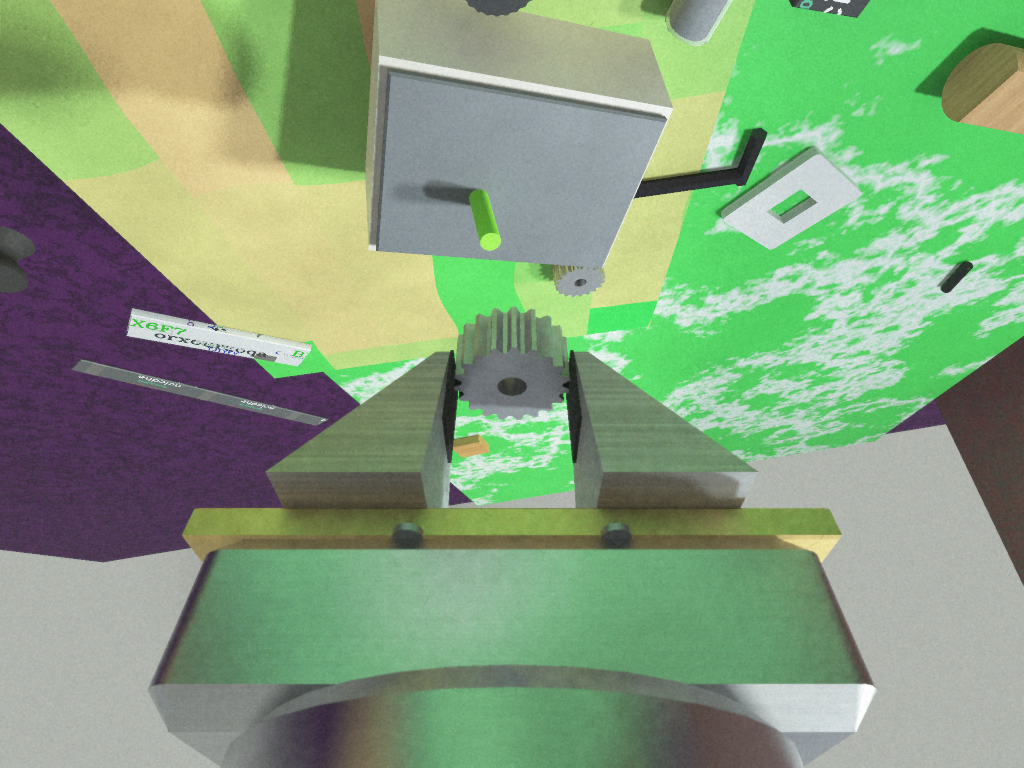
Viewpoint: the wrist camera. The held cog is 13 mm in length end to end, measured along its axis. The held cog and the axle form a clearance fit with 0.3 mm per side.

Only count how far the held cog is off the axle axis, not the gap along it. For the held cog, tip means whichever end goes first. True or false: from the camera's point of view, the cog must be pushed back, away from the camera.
True

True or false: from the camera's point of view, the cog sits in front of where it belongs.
True

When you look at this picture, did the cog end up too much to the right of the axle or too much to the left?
left

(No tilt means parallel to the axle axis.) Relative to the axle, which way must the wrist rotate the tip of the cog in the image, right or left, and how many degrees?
Left, 11 degrees

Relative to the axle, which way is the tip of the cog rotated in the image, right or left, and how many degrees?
Right, 11 degrees
